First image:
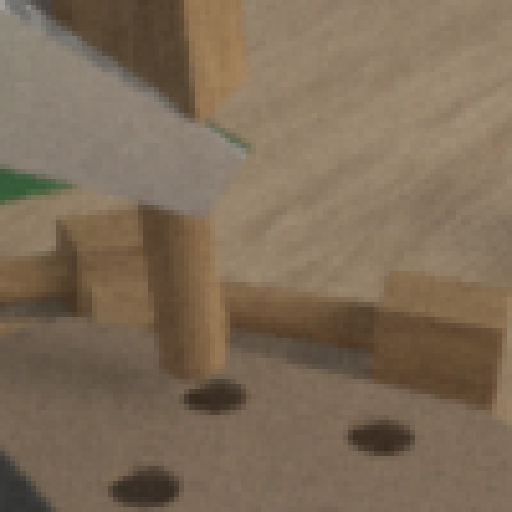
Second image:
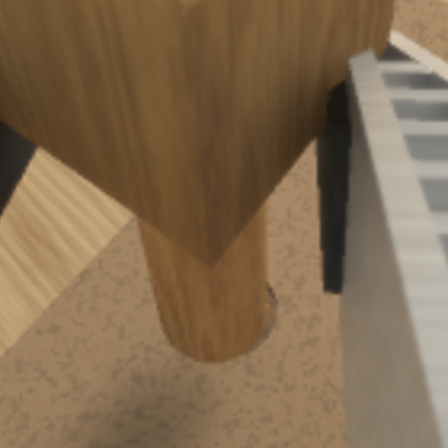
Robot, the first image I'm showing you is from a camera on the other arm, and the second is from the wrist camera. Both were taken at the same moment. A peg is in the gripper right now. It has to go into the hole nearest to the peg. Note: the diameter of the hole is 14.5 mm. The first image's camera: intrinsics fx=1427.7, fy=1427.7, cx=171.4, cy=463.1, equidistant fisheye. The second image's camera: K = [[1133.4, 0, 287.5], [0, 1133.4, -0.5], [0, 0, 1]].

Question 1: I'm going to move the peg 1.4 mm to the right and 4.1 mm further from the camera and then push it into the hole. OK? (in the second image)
Not yet. Swing the peg's top 8° further from the camera, pivoting on its leading end. Then make that move, and slide it straight in.
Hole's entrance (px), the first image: (213, 395)
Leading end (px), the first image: (193, 367)
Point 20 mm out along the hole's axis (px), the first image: (217, 312)
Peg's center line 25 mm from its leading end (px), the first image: (181, 262)
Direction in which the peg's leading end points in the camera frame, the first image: [0.11, 0.81, 0.58]
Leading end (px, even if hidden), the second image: (214, 314)
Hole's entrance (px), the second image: (224, 309)
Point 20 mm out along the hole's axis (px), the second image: (221, 231)
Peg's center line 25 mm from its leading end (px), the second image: (205, 236)
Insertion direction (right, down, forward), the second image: [-0.02, 0.68, 0.73]
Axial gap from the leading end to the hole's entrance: 6.6 mm
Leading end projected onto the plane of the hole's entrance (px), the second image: (215, 337)
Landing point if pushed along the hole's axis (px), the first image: (192, 394)
